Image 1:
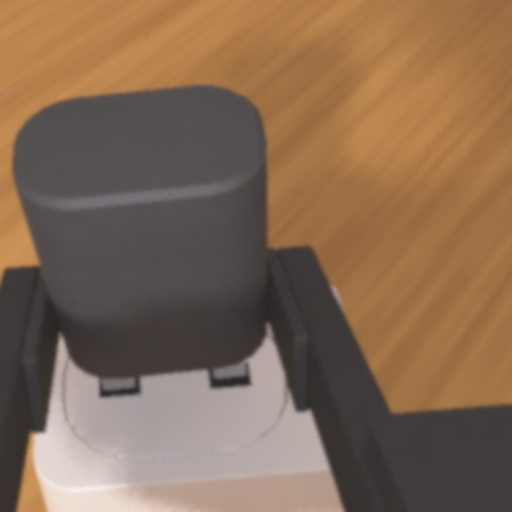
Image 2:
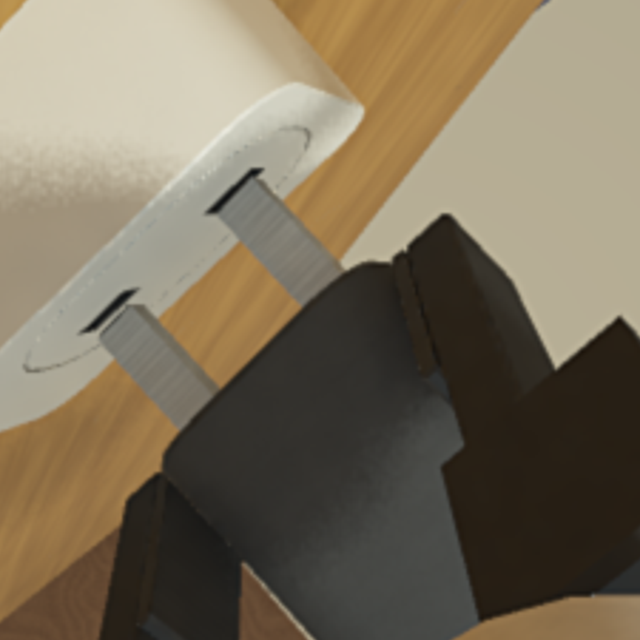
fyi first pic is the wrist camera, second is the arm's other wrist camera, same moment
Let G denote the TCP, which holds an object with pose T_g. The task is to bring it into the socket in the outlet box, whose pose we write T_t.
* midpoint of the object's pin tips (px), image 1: [174, 375]
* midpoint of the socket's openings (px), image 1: [174, 379]
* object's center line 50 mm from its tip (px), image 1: [147, 199]
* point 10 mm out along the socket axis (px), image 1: [172, 348]
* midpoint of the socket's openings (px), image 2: [170, 252]
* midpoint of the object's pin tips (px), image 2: [176, 257]
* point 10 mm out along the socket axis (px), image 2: [224, 313]
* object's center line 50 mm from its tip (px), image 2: [452, 558]
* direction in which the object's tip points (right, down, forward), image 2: [-0.68, -0.73, 0.08]
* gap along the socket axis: 1 mm
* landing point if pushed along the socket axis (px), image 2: [171, 252]
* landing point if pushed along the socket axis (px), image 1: [174, 378]
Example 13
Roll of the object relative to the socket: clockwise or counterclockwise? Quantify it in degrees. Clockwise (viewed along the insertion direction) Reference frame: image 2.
0°
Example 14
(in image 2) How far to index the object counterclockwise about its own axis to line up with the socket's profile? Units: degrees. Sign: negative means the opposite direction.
0
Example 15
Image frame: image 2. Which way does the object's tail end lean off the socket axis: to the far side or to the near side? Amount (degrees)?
near side, 4°
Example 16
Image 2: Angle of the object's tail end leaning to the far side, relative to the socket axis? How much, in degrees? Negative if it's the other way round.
-4
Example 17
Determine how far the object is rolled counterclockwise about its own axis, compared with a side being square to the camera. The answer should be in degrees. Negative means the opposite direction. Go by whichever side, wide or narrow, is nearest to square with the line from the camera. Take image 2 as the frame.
+16
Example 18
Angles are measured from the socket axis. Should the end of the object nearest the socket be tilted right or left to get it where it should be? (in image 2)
right
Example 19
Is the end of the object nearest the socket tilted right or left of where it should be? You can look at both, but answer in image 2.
left
